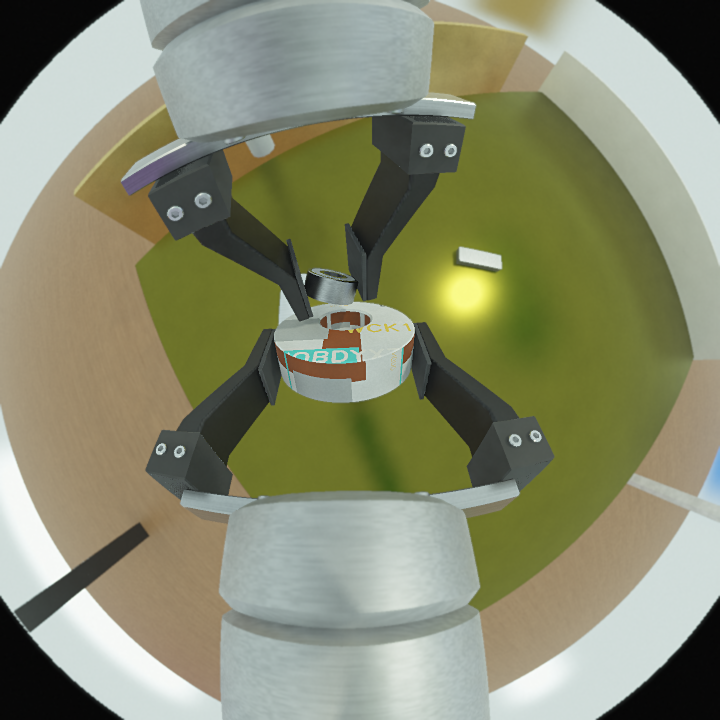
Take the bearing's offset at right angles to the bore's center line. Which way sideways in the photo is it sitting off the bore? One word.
left
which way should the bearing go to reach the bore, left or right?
right
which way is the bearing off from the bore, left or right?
left
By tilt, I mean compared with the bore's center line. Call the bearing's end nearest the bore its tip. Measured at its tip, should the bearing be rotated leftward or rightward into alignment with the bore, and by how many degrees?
Rightward, 17°
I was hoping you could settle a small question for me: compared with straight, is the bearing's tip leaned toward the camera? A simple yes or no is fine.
Yes
